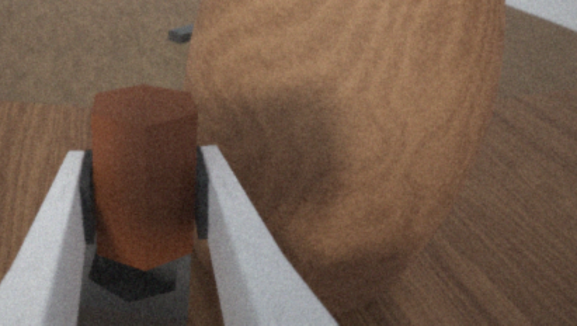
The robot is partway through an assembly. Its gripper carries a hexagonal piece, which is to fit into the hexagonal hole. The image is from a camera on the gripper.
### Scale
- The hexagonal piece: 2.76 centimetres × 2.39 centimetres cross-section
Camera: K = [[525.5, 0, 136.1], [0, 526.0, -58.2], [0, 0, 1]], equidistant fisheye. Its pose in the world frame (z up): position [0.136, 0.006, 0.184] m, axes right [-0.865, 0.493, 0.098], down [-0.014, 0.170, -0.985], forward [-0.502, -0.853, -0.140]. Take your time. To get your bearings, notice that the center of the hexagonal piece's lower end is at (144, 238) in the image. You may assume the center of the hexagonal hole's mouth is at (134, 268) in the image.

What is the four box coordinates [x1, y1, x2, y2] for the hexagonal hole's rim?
[88, 240, 177, 300]

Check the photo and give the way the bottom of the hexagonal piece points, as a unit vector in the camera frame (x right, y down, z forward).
[0.01, 1.00, 0.06]

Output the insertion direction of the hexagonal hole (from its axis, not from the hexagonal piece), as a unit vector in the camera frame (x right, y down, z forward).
[-0.10, 0.99, 0.14]

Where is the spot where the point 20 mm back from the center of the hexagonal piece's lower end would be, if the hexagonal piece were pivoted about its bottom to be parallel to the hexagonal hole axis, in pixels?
(152, 178)

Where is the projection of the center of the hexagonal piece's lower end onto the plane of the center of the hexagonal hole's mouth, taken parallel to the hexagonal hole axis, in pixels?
(137, 281)

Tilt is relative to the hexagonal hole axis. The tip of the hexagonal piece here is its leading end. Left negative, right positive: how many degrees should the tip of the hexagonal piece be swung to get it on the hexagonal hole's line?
-6°

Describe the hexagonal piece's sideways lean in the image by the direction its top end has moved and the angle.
Left, 6°

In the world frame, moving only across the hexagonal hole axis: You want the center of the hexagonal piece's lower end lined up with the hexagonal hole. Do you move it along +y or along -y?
-y

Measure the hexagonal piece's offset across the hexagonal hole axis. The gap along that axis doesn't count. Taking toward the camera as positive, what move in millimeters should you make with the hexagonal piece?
-5.2 mm

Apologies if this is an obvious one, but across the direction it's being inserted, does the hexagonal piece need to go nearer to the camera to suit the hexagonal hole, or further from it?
further

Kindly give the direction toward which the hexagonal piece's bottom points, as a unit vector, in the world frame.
[-0.05, 0.12, -0.99]

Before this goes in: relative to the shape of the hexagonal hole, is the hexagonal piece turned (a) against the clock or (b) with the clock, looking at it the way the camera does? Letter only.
a

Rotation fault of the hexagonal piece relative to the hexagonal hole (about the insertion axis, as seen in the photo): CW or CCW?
CCW

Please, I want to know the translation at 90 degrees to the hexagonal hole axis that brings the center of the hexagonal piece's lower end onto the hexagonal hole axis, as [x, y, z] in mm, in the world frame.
[-1.7, -5.1, 0.0]

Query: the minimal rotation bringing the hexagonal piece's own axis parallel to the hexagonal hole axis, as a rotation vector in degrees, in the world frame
[-7, -3, 0]

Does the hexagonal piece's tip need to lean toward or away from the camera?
It needs to lean away from the camera.

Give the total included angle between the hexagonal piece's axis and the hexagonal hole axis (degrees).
7
